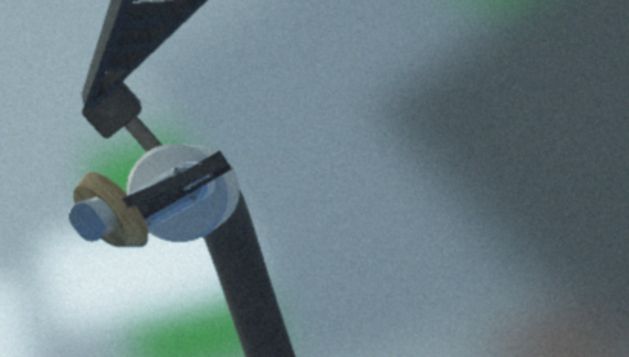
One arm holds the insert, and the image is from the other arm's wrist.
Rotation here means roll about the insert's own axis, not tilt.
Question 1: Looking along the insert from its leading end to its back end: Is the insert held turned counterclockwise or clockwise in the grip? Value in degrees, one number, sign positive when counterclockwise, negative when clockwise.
9

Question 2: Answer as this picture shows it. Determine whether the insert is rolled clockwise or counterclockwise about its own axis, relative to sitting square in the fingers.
Counterclockwise

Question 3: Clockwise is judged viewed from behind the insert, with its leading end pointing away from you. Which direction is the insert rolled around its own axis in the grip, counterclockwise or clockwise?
Clockwise
